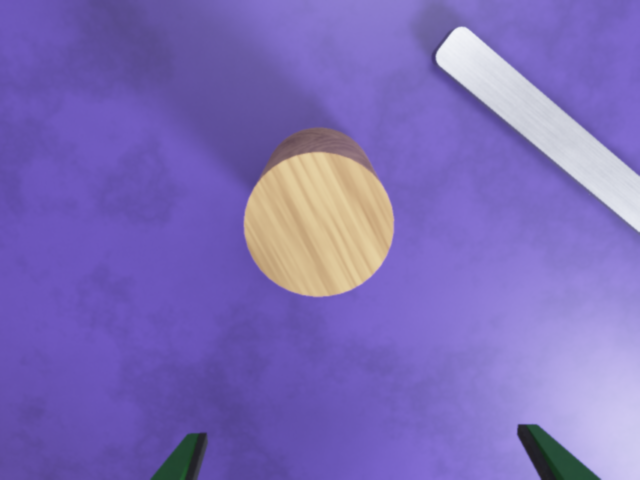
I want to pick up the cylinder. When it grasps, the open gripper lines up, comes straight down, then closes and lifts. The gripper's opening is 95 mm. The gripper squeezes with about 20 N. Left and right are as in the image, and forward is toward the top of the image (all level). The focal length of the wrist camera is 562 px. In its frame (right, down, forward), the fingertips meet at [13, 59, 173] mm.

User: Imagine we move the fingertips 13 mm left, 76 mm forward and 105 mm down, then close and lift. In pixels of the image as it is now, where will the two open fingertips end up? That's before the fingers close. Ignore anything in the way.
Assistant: [212, 142] and [425, 135]

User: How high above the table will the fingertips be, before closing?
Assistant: 56 mm

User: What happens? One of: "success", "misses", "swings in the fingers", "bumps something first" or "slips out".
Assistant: slips out
